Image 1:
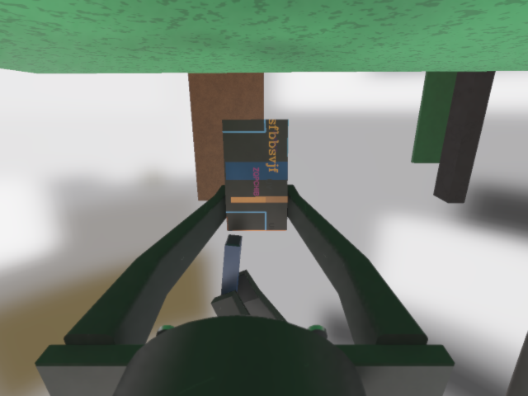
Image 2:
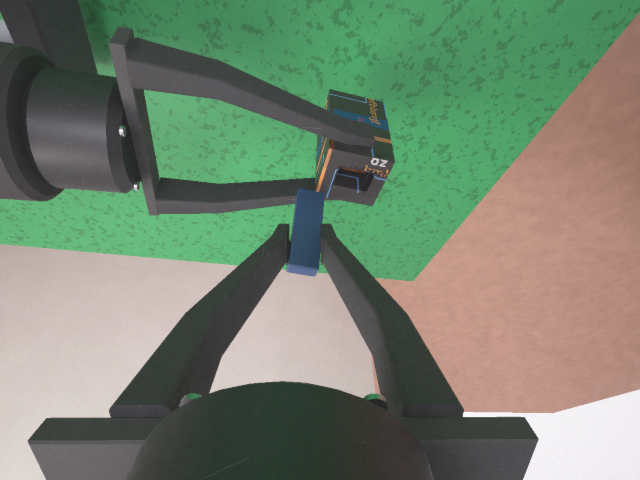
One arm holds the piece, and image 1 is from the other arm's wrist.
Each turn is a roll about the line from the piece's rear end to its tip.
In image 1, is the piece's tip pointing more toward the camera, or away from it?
Toward

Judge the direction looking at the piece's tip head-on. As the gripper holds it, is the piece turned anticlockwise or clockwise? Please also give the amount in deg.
13 deg anticlockwise

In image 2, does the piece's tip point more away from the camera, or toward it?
Away
